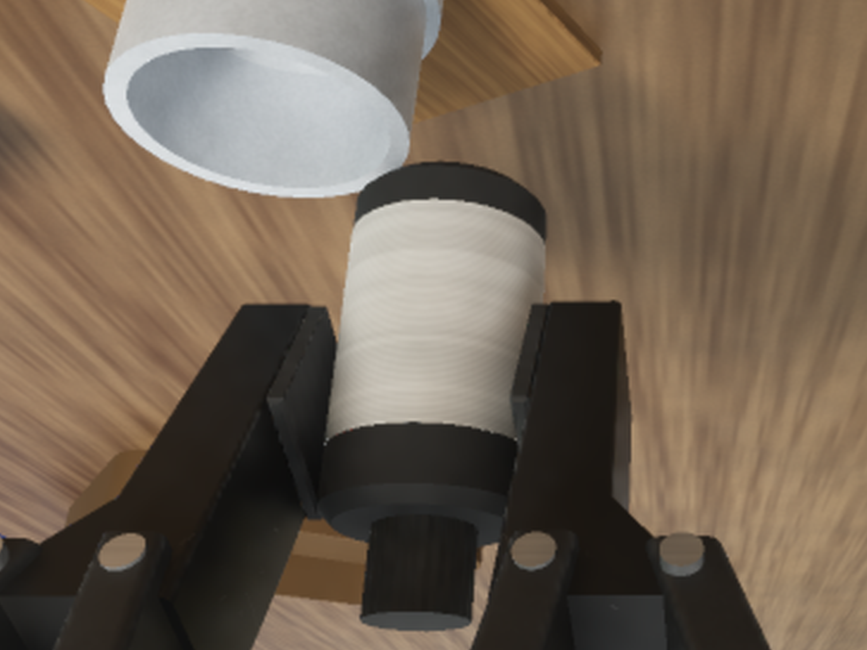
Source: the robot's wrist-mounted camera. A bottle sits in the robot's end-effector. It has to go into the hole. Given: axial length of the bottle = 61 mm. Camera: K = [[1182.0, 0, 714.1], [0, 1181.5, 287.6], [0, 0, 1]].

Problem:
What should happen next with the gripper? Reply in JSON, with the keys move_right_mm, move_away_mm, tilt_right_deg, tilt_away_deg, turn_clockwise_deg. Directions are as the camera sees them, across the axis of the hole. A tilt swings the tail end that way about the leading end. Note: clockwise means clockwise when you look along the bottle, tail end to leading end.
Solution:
{"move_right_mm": -27.9, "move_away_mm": -5.7, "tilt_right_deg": -1, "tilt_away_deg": 0, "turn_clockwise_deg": 0}
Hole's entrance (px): (261, 124)
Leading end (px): (454, 203)
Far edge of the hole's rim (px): (260, 184)
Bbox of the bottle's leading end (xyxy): [372, 161, 534, 240]
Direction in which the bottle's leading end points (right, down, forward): [-0.02, -0.90, 0.44]
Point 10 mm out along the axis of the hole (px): (249, 185)
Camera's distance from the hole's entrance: 17.8 cm
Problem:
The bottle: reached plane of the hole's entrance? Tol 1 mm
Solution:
No
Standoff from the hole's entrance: 4 mm
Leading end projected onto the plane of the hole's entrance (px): (456, 180)
